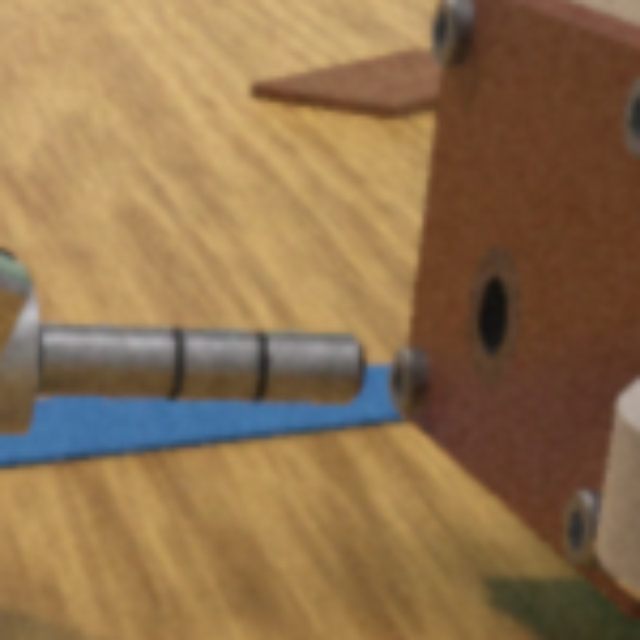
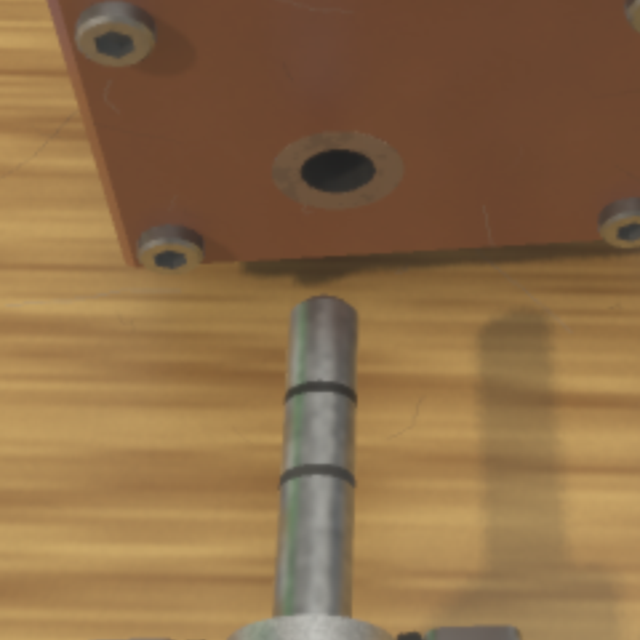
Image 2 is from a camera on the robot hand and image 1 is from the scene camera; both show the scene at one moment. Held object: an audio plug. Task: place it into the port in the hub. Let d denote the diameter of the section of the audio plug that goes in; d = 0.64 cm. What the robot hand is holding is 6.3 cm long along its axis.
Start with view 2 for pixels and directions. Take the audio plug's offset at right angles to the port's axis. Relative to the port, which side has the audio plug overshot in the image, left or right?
Left
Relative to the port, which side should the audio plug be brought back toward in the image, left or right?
Right
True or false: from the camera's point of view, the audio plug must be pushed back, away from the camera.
False
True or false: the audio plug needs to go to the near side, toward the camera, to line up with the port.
True
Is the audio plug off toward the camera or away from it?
away
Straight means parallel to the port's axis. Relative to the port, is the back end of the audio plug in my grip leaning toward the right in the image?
No
